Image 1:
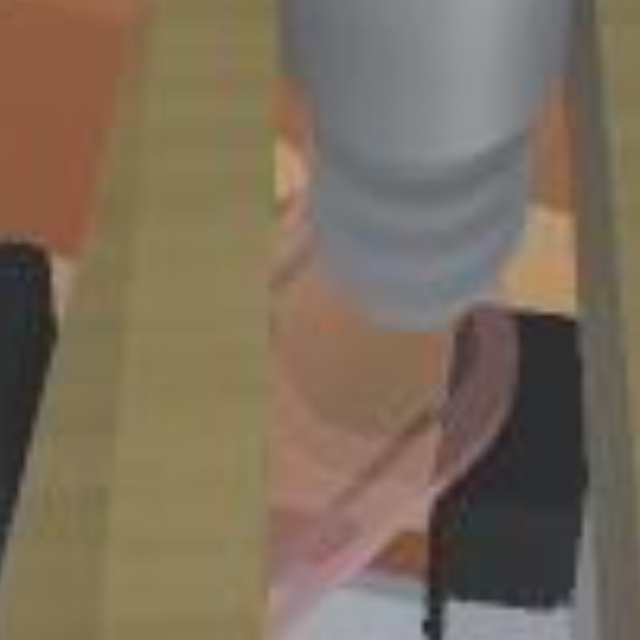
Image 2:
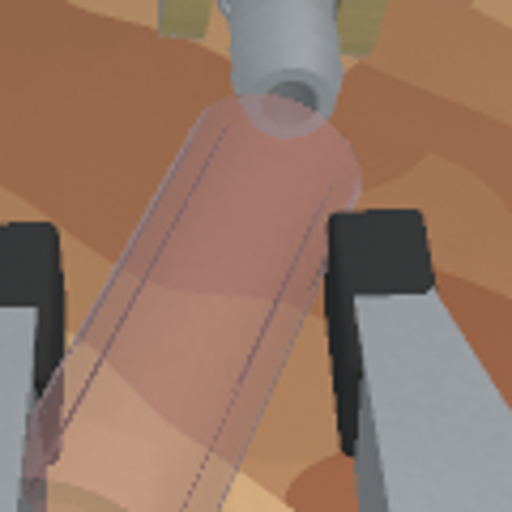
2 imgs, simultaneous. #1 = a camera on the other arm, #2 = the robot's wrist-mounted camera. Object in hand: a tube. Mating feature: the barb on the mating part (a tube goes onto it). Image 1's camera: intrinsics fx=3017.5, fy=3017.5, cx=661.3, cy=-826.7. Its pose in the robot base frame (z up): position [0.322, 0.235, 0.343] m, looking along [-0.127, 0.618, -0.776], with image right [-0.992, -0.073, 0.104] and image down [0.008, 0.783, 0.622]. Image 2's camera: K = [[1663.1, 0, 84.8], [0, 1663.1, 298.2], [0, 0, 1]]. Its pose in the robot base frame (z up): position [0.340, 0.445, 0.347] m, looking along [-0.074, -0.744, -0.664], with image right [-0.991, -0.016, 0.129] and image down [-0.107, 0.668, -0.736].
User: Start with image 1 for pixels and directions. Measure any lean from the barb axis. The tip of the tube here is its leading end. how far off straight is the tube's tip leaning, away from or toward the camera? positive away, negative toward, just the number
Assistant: -4°
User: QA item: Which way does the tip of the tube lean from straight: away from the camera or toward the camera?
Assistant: The tip leans 4° toward the camera.
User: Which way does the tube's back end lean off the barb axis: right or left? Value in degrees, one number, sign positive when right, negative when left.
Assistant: -21
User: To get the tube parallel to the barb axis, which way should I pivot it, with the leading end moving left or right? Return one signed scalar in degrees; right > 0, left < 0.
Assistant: -21
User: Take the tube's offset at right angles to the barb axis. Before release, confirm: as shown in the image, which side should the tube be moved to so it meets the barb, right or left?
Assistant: Right
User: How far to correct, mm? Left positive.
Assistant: -1.4 mm
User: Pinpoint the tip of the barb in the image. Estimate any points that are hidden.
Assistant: [414, 249]
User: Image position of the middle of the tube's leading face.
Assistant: [375, 328]
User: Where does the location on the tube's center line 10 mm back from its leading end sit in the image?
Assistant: [287, 422]
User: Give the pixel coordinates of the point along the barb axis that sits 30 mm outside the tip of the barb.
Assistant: [398, 586]
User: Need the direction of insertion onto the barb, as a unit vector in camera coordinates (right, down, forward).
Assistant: [0.08, -0.75, -0.66]
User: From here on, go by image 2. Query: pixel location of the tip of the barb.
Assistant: [289, 103]
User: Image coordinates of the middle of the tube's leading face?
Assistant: [275, 162]
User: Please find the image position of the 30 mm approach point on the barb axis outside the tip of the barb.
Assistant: [320, 403]
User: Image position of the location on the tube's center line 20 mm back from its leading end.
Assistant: [178, 356]
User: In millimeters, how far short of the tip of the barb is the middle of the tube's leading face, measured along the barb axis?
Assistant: 6.7 mm
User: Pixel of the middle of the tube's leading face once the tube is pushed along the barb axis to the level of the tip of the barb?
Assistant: [270, 105]
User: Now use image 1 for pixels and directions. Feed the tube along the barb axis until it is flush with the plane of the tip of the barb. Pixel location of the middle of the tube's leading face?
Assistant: [377, 243]
